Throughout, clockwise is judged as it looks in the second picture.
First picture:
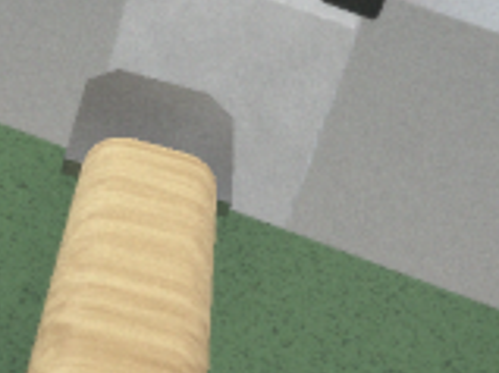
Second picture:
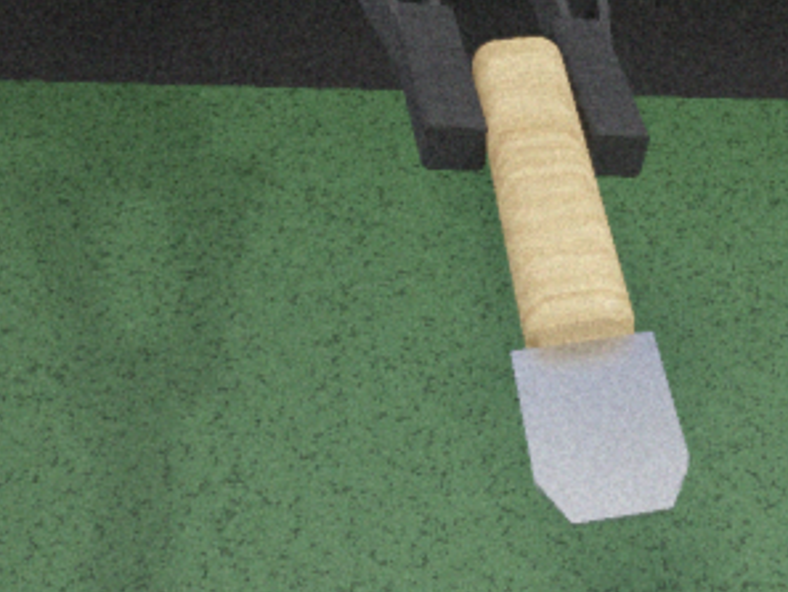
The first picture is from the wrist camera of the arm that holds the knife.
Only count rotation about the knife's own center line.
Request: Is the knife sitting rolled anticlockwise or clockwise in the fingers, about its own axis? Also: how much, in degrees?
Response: 13.2° anticlockwise

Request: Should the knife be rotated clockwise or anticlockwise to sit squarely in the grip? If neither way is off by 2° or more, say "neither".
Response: clockwise

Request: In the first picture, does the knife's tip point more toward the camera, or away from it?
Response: away
